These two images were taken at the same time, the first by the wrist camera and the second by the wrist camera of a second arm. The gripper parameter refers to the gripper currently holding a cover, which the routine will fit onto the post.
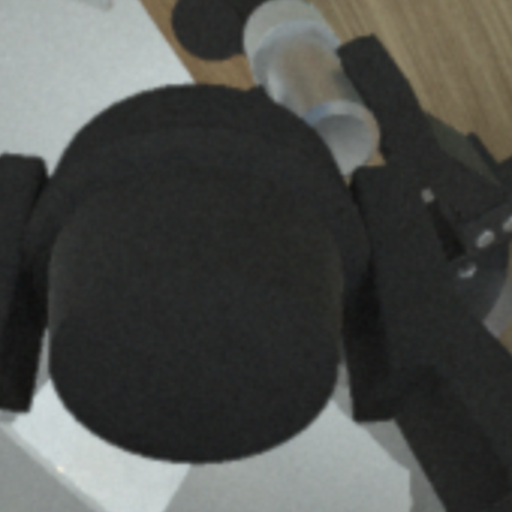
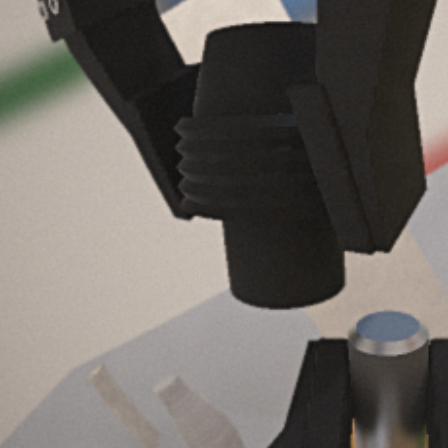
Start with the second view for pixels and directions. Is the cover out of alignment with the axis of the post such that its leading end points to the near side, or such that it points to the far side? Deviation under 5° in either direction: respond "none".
none
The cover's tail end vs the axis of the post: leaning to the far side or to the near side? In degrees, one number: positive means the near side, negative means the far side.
-2
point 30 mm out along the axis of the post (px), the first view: (374, 227)
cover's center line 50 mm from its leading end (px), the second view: (274, 70)
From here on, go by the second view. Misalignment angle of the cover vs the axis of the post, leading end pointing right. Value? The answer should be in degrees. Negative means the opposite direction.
0
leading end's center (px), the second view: (288, 285)
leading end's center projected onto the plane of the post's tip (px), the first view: (199, 151)
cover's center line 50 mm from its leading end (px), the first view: (194, 335)
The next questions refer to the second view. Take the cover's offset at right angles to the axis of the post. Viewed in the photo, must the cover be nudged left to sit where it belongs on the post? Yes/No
No
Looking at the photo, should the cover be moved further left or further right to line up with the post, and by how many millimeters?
Further right, 21.8 mm
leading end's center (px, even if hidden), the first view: (199, 161)
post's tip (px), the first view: (336, 145)
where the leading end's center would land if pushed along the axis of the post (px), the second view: (289, 301)
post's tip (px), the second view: (387, 325)
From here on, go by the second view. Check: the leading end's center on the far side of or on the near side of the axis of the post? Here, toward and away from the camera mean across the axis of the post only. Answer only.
far side
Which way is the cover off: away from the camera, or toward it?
away
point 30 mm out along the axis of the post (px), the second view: (384, 190)
